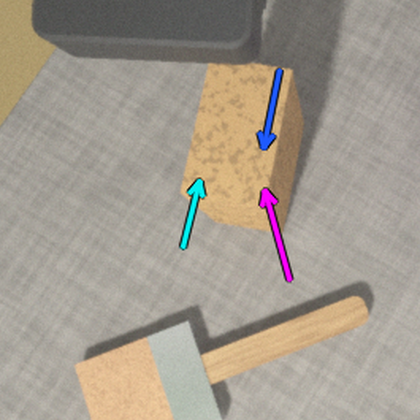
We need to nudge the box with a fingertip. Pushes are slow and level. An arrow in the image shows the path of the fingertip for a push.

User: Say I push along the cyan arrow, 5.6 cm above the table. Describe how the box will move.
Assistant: It slides, and turns clockwise by about 10° (seen from above).
